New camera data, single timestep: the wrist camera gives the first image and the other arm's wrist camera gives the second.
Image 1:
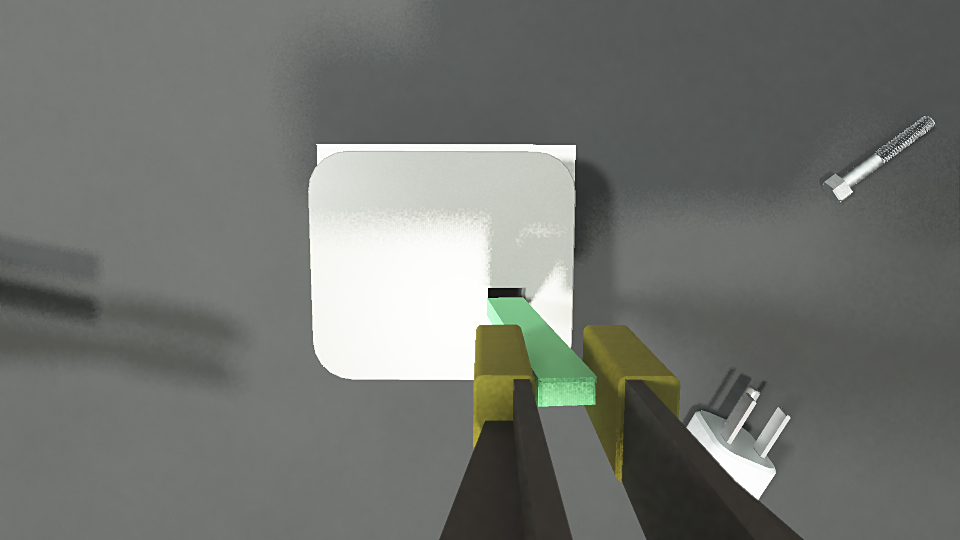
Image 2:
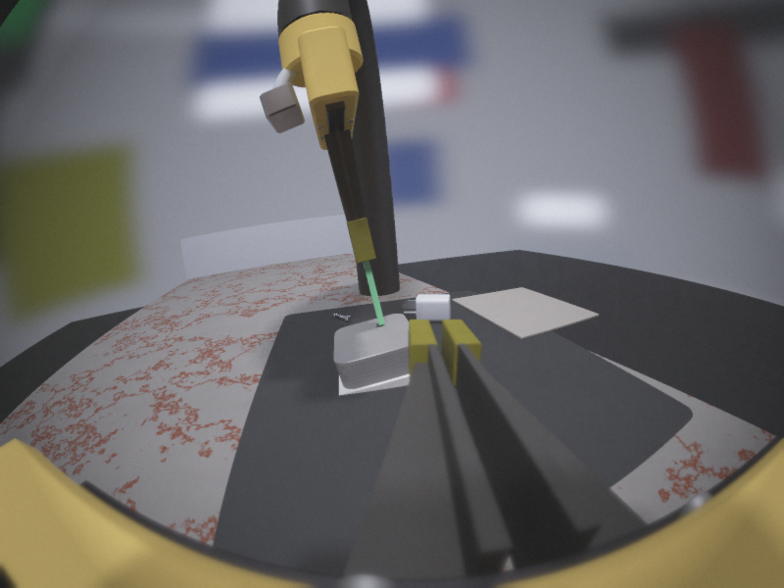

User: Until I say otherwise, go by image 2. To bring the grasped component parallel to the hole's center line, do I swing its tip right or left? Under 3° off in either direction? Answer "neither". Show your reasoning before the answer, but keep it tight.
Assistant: Tip at (381, 323)
50 mm back along its center line: (368, 270)
If it were straight, that would be at (368, 270)
The difference has a component of 0.1 px left
At about 1.15 px/mm, that's 0.1 / 1.15 = 0.1 mm
Its tail end leans asin(0.1 / 50) = 0° that way
So: neither
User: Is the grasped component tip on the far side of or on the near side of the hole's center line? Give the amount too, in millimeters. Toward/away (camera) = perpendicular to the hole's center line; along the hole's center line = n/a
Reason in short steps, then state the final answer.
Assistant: Tip at (381, 323), hole at (379, 324)
Gap along the axis ≈ 0.7 mm
Pushed straight in, it lands at (381, 324)
Its miss has a component of 0.2 px to the near side
Scale that way ≈ 0.39 px/mm
Offset = 0.2 / 0.39 = 0.5 mm
So: near side, 0.5 mm
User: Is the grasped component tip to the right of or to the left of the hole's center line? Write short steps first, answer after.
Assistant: Tip at (381, 323), hole at (379, 324)
Gap along the axis ≈ 0.7 mm
Pushed straight in, it lands at (381, 324)
Its miss has a component of 2.6 px right
Scale that way ≈ 1.1 px/mm
Offset = 2.6 / 1.1 = 2.4 mm
So: right
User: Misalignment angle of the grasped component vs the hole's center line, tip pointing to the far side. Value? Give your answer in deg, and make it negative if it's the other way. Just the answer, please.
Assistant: -6
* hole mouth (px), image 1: (506, 297)
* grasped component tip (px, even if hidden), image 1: (504, 305)
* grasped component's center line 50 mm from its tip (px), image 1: (537, 350)
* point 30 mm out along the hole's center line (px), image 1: (511, 319)
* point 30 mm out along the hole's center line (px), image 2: (371, 293)
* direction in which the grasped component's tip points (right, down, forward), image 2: [0.23, 0.96, 0.17]
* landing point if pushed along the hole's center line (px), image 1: (504, 305)
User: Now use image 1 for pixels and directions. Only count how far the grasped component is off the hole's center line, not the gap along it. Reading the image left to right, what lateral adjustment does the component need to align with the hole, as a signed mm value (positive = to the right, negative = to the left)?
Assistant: +0.6 mm
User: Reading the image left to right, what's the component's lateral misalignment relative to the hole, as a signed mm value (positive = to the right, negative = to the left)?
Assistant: -0.6 mm
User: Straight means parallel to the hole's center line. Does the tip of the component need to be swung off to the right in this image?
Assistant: Yes.
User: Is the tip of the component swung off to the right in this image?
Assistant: No.
